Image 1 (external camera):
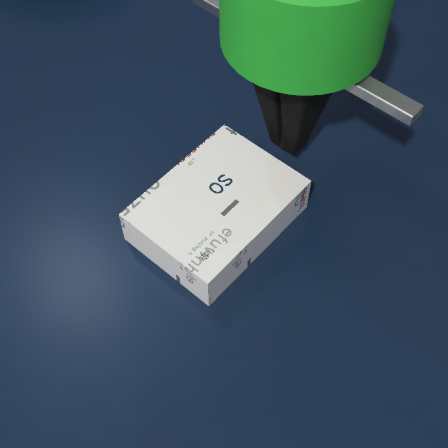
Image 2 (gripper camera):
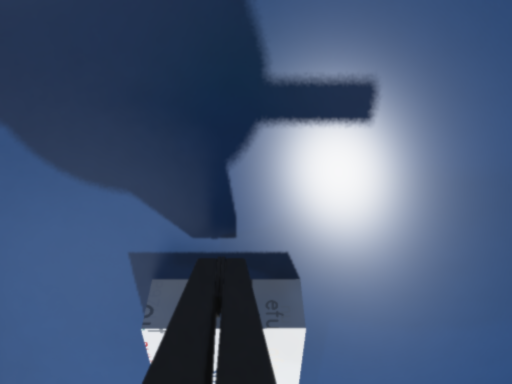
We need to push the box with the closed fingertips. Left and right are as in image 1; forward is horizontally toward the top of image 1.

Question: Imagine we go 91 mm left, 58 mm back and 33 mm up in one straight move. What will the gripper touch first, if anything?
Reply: The box
